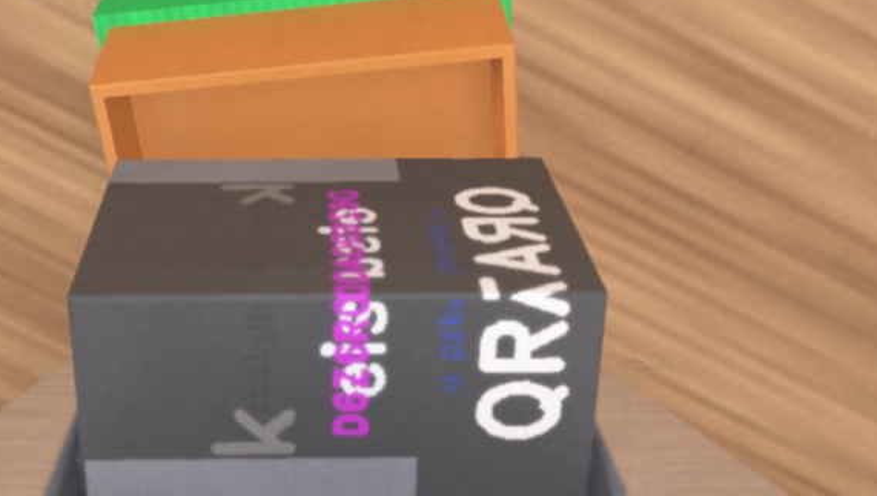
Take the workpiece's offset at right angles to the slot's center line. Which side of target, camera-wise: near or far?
Far.

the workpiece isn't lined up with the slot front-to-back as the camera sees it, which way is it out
back, away from the camera

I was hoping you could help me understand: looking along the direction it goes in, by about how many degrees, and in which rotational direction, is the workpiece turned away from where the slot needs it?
6° clockwise

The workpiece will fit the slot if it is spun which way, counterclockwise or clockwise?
counterclockwise

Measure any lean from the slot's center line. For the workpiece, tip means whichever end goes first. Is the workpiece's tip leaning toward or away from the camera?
It's leaning away from the camera.

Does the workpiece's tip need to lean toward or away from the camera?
It needs to lean toward the camera.

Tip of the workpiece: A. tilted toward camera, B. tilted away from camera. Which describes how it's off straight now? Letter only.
B
